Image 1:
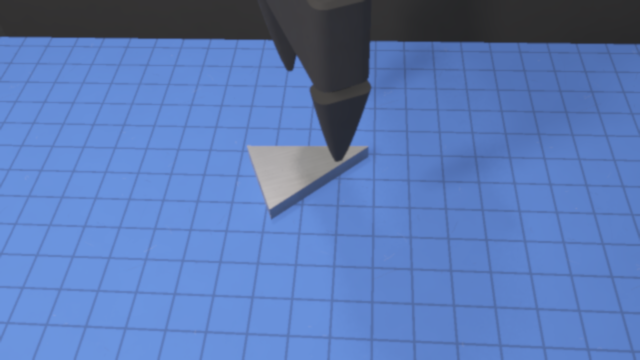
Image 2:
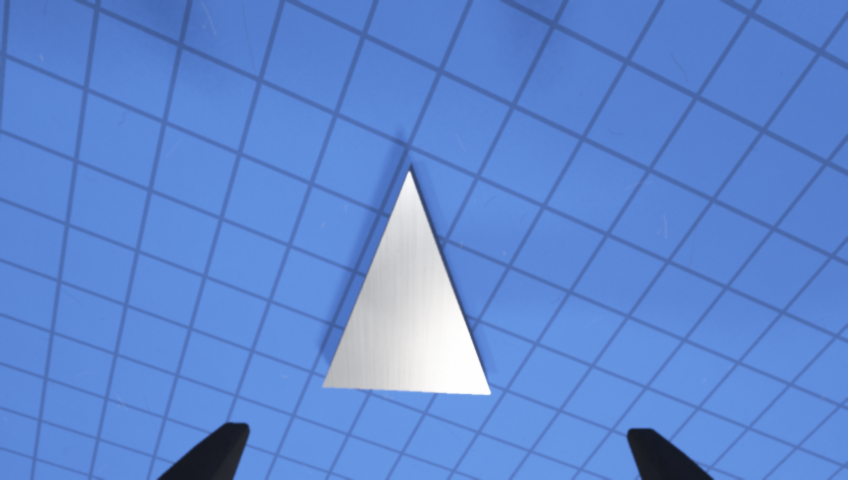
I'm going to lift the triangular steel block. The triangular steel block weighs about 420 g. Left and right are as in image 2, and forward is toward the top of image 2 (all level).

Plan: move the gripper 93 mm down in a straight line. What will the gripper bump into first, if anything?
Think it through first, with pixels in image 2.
Path of the gripper's tip: [436, 431] to [436, 273]
Height above the table: 84 mm to -9 mm
After 85 mm, a finger hits the table at [563, 286].
Answer: The table
